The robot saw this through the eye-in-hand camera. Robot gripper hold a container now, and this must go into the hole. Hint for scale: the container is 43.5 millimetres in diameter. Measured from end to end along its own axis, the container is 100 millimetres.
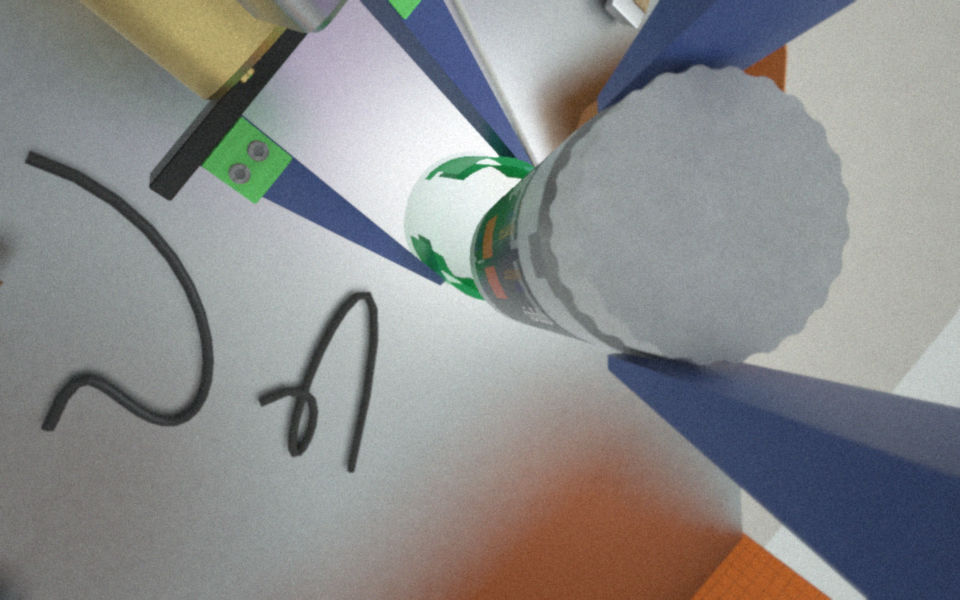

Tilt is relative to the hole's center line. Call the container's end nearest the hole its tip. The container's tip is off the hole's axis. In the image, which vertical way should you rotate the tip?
Up
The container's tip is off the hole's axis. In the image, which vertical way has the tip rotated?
Down
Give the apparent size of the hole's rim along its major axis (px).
130
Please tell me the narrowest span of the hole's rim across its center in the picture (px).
115
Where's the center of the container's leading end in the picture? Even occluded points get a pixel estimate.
(534, 257)
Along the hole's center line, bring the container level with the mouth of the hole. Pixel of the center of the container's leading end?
(510, 248)
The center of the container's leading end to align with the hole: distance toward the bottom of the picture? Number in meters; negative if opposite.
-0.0044
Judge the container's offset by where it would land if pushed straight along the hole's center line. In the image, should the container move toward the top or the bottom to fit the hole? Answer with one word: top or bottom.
top
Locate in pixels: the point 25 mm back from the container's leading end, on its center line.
(557, 252)
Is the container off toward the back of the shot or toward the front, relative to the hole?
Toward the back
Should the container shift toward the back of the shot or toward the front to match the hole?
Toward the front
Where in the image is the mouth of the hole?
(500, 231)
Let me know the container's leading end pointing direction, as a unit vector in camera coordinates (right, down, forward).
[-0.15, -0.02, 0.99]
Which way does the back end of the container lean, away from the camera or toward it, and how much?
Toward the camera, 18.4 degrees.
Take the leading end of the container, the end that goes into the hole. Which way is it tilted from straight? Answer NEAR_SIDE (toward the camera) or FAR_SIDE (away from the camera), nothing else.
FAR_SIDE
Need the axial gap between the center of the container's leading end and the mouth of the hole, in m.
0.0182
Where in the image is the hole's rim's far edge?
(552, 250)
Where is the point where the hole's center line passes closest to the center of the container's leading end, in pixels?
(525, 239)
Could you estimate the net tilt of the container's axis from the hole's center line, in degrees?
20.3
